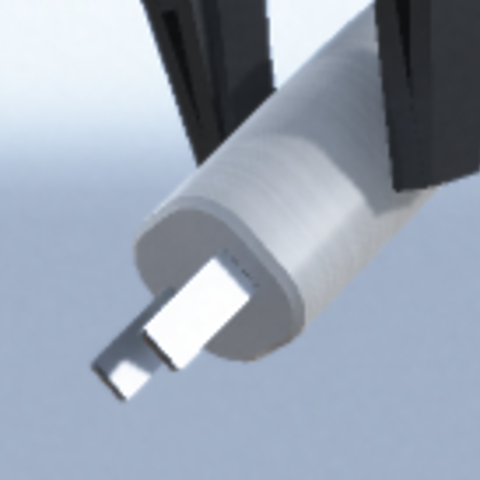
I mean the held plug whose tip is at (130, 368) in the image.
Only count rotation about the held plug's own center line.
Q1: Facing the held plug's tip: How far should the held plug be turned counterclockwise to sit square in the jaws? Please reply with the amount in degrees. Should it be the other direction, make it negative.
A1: -20
